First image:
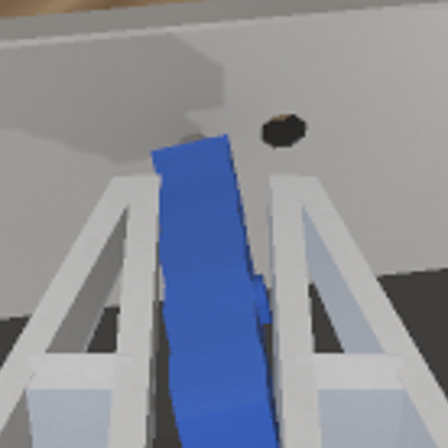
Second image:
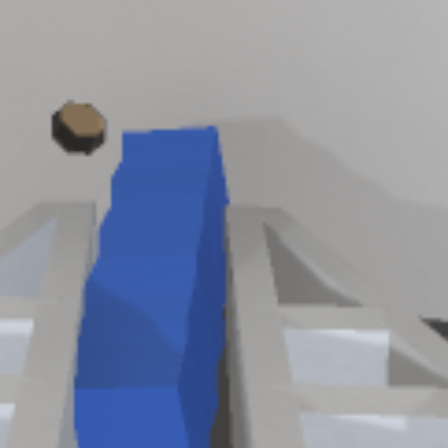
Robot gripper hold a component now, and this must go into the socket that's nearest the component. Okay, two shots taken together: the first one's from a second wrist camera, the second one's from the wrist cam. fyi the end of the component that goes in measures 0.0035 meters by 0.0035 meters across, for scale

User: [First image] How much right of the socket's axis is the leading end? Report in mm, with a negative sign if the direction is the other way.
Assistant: -8.6

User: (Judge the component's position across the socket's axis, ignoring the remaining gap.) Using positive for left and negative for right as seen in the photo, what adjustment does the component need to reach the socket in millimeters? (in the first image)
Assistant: -8.6 mm

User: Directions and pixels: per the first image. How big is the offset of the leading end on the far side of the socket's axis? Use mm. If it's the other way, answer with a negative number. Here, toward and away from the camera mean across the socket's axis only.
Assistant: -1.5

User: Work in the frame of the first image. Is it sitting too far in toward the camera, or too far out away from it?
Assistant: Too far in toward the camera

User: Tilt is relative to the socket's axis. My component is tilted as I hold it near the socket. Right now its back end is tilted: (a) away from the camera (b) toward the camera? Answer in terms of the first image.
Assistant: b

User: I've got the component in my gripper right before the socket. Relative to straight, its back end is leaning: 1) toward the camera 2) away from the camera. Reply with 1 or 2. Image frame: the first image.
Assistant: 1
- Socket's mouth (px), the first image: [283, 131]
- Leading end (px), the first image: [194, 148]
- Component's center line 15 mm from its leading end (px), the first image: [210, 279]
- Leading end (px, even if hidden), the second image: [185, 149]
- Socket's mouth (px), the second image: [78, 128]
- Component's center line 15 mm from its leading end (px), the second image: [163, 276]
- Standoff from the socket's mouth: 1.3 mm
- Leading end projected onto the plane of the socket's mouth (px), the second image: [187, 142]
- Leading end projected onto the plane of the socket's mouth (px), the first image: [192, 136]

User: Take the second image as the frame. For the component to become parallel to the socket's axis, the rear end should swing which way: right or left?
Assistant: Left
